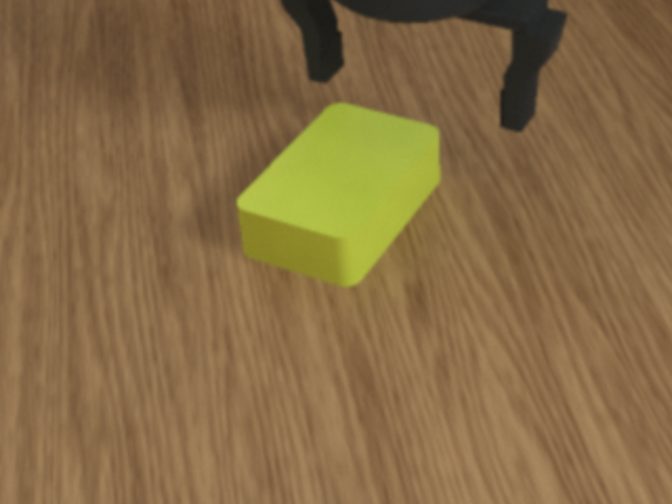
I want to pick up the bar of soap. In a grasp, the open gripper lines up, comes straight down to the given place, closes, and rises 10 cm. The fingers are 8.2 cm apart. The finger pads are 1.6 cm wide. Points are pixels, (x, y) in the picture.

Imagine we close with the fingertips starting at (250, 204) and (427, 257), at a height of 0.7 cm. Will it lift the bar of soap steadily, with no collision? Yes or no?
Yes
